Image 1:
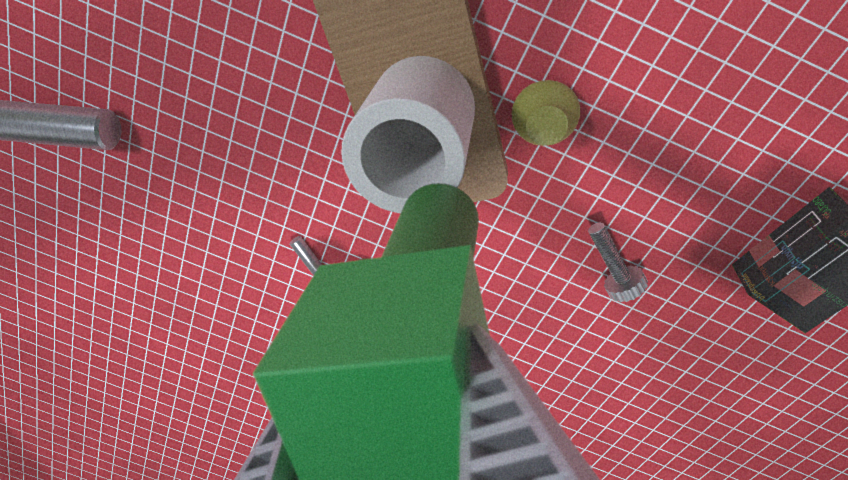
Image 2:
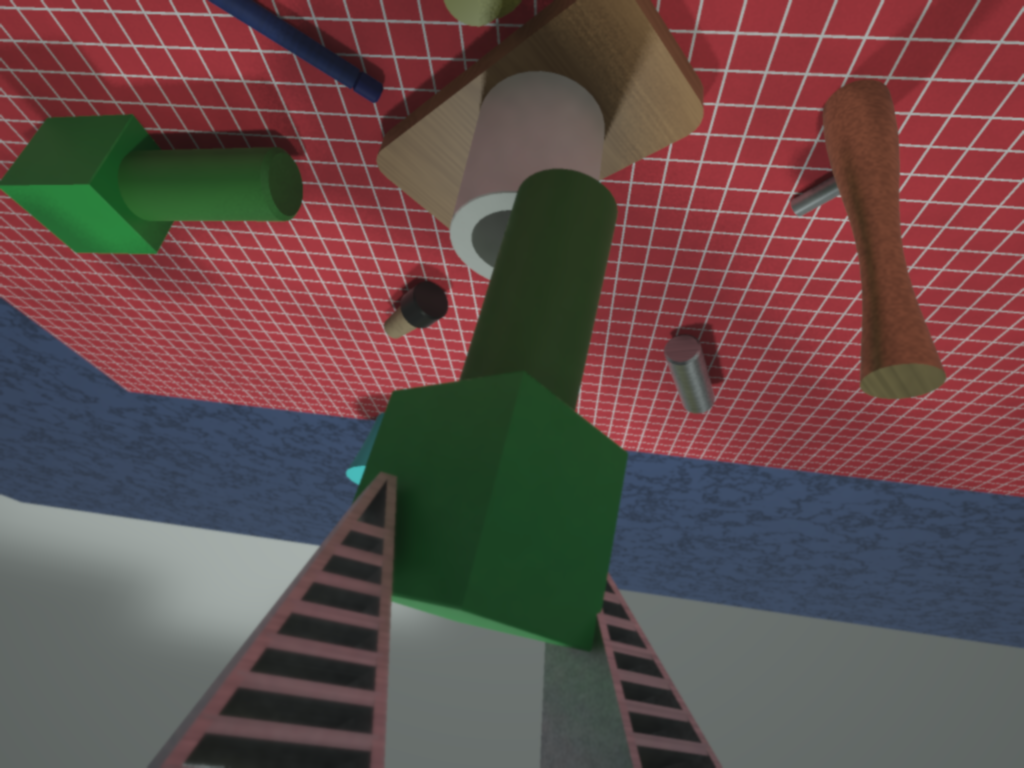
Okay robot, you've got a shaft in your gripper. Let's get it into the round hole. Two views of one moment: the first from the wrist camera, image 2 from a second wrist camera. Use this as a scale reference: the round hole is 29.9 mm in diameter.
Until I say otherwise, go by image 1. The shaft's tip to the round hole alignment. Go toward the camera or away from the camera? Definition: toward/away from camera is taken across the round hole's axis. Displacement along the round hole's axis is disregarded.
toward

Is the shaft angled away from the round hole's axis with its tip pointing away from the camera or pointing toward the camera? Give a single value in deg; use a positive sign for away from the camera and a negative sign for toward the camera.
6

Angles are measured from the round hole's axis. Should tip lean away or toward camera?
toward

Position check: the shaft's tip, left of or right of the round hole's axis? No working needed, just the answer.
right

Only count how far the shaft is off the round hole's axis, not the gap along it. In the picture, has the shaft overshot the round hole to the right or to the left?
It has overshot to the right.
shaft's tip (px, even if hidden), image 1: (440, 217)
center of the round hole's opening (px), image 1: (402, 160)
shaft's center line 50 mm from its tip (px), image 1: (420, 289)
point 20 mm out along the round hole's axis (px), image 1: (391, 186)
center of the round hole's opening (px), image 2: (519, 245)
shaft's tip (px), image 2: (567, 202)
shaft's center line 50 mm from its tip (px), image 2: (525, 362)
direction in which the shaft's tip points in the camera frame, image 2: [0.24, -0.88, 0.41]
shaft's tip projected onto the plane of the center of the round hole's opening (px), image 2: (568, 198)
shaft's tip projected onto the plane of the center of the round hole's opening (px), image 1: (441, 215)
